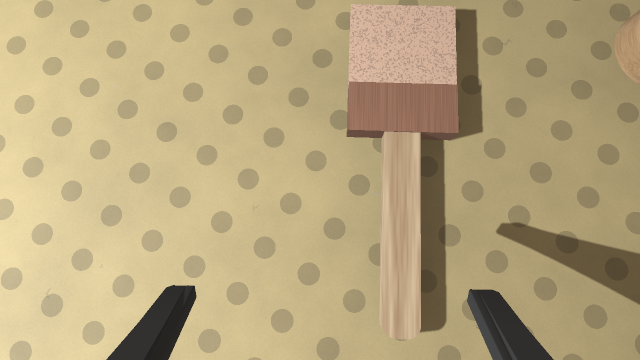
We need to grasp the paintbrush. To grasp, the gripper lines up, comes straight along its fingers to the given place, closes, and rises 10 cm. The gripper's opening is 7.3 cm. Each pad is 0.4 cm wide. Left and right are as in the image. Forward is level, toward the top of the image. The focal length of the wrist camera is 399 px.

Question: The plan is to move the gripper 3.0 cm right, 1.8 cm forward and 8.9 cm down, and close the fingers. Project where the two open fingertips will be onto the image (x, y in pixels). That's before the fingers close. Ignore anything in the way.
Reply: [318, 237] and [466, 239]

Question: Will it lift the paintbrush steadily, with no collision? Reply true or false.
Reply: true

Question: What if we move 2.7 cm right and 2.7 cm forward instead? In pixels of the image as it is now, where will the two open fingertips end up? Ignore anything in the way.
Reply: [294, 190] and [557, 192]

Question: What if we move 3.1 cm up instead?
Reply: [144, 305] and [521, 310]
